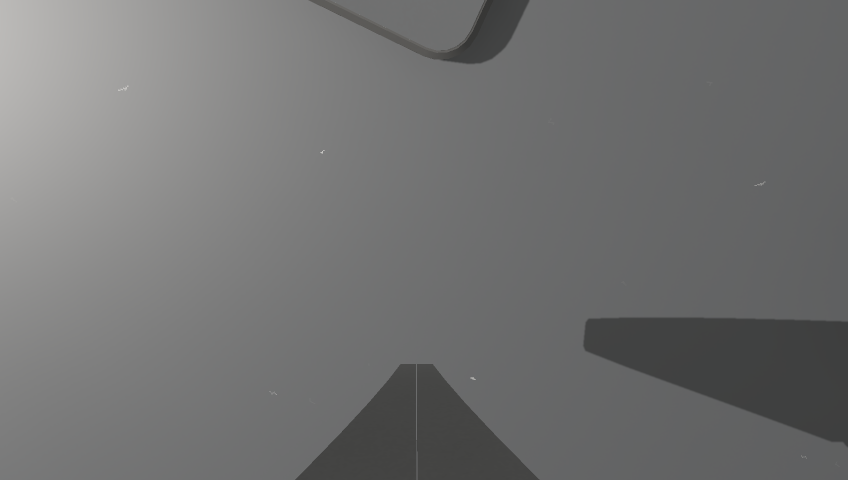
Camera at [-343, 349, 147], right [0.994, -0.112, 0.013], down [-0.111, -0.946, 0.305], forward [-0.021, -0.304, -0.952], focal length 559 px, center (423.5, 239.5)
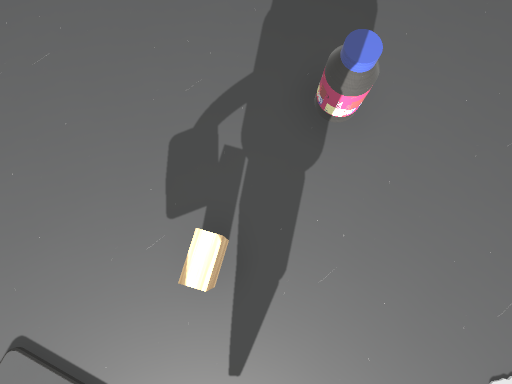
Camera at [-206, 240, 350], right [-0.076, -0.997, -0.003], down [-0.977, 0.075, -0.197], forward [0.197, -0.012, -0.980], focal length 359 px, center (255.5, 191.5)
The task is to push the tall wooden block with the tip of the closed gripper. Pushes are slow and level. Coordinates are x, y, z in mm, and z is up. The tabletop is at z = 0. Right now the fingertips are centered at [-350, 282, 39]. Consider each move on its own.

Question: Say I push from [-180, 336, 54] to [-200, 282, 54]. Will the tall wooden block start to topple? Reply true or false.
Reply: true

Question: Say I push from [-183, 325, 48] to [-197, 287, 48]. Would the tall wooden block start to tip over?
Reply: Yes

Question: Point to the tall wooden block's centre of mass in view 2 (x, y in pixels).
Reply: [206, 259]
